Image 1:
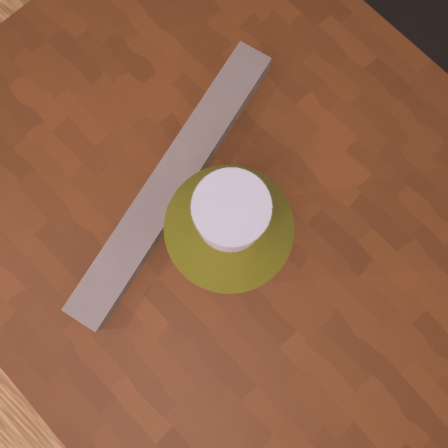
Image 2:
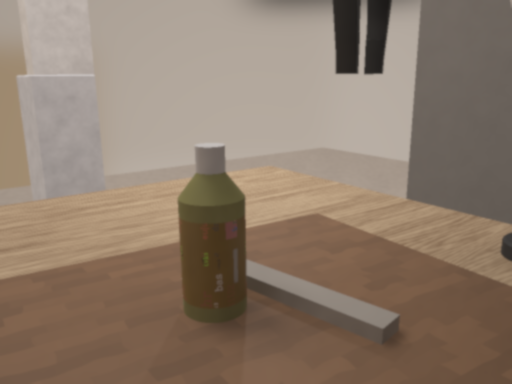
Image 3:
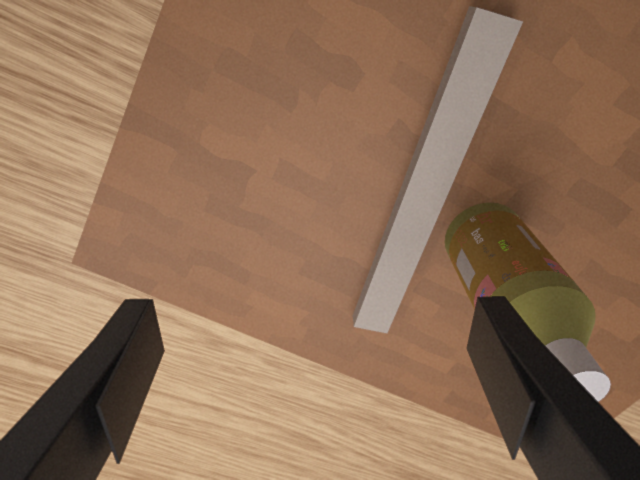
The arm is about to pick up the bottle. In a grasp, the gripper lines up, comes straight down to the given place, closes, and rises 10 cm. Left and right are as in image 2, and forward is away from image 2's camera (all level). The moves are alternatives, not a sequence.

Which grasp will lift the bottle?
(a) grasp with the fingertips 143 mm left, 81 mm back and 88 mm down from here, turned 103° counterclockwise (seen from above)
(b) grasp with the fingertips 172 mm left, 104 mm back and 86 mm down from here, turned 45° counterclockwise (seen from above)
(a)
